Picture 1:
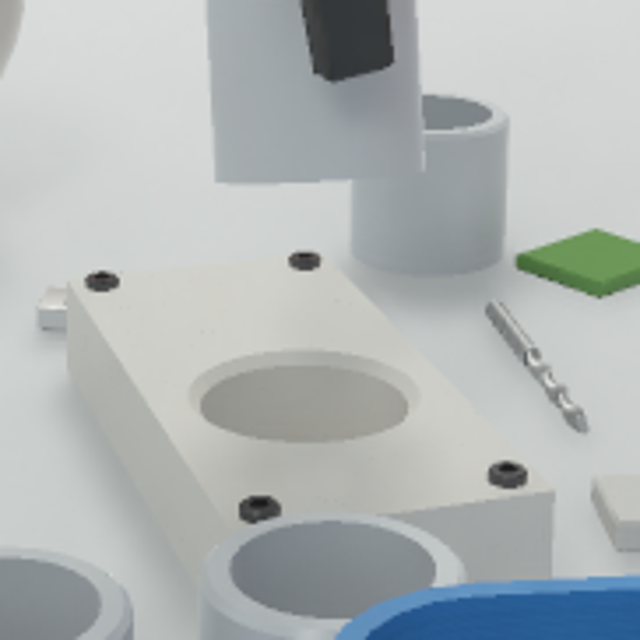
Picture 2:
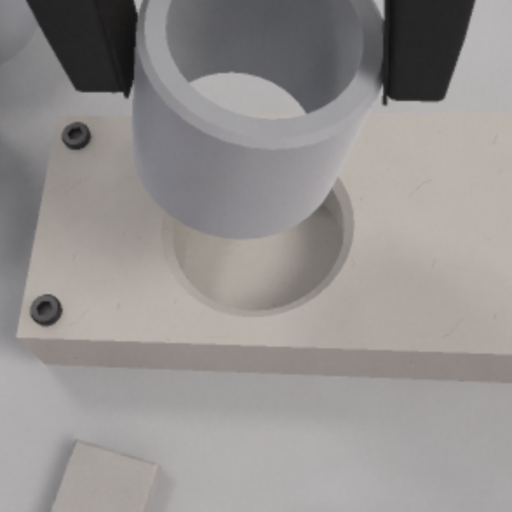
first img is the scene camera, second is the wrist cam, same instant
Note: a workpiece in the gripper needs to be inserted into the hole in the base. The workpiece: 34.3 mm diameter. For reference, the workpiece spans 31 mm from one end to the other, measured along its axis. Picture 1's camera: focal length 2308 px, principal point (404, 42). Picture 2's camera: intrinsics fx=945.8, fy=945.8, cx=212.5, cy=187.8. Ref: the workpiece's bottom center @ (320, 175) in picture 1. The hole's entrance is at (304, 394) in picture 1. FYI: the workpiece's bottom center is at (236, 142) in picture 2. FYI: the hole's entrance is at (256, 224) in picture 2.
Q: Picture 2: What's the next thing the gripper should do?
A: Swing the workpiece's upper end 14.0° left and 5.4° away from the camera, pivoting on its bottom. Shift the workpiece 2.8 mm away from the camera. Then push it straight in.
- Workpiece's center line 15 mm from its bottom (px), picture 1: (315, 83)
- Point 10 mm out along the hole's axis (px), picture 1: (305, 337)
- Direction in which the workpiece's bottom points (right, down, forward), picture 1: [0.05, 1.00, 0.00]
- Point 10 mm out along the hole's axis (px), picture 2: (250, 202)
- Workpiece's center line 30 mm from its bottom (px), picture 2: (263, 37)
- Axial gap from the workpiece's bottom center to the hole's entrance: 37.4 mm
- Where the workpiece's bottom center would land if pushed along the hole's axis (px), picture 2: (261, 236)
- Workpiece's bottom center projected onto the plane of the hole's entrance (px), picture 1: (316, 389)

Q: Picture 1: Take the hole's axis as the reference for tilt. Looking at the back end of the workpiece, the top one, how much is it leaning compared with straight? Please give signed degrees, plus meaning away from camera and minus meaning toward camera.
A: +14.5°
